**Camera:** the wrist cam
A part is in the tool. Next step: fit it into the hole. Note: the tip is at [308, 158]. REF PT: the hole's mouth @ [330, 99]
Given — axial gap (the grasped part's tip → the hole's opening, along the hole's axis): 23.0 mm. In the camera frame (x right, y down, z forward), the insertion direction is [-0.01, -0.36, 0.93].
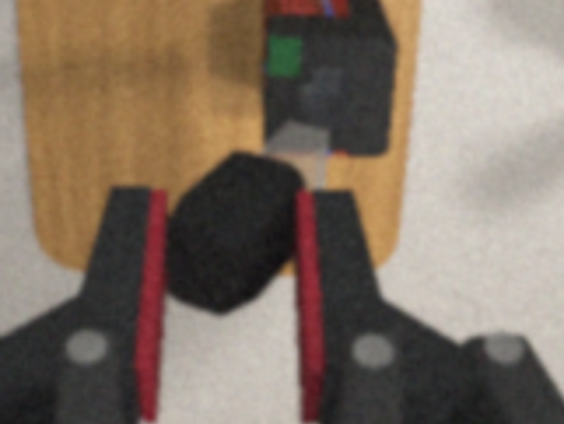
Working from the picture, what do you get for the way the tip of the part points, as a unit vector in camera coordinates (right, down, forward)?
[0.45, -0.31, 0.83]
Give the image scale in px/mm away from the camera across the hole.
5.0
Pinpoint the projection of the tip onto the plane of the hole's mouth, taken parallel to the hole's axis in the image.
[300, 96]
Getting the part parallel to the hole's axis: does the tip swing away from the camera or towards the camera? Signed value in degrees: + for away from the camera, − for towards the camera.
-6
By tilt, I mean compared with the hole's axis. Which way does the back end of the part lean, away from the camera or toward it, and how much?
Toward the camera, 6 degrees.
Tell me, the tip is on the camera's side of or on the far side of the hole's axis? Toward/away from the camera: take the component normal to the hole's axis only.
Camera's side
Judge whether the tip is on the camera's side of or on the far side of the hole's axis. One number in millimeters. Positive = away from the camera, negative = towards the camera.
-1
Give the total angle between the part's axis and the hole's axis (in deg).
28 deg
